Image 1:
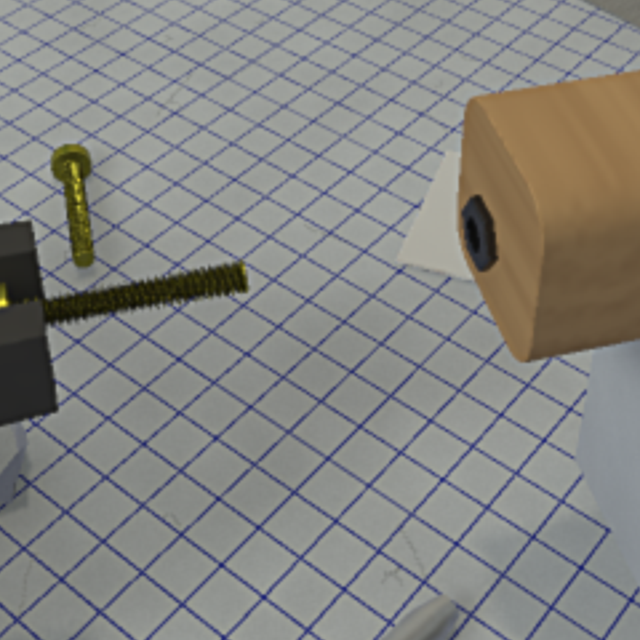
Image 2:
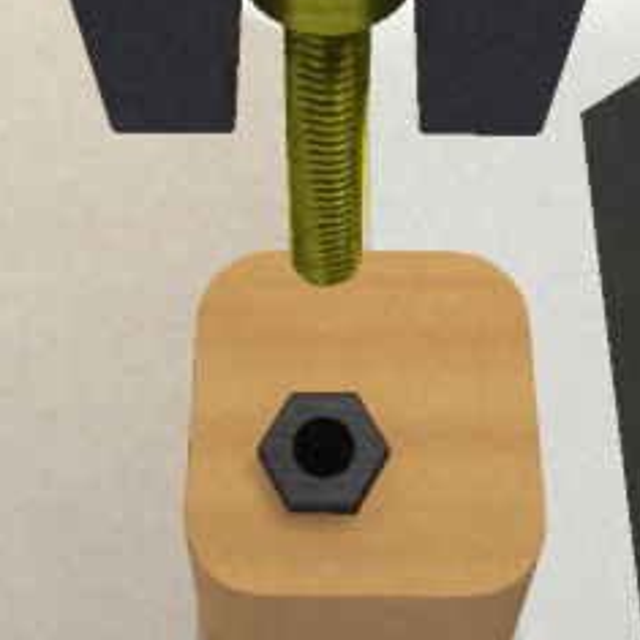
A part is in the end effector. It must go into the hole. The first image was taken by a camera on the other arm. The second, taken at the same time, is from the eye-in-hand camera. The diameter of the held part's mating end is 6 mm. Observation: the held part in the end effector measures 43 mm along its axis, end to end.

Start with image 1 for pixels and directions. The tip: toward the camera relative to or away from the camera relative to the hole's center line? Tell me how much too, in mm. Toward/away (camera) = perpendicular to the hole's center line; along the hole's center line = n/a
0.0 mm
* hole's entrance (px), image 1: [473, 234]
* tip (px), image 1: [245, 276]
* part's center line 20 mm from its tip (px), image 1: [125, 297]
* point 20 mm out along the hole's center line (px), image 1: [361, 255]
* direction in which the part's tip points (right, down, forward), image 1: [0.97, -0.15, 0.20]
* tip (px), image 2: [326, 256]
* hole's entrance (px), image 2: [323, 447]
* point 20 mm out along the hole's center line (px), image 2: [324, 362]
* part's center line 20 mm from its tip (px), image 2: [327, 122]
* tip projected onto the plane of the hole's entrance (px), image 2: [324, 447]
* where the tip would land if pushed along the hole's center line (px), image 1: [473, 234]

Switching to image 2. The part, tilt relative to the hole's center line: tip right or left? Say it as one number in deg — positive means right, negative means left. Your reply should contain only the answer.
0.1
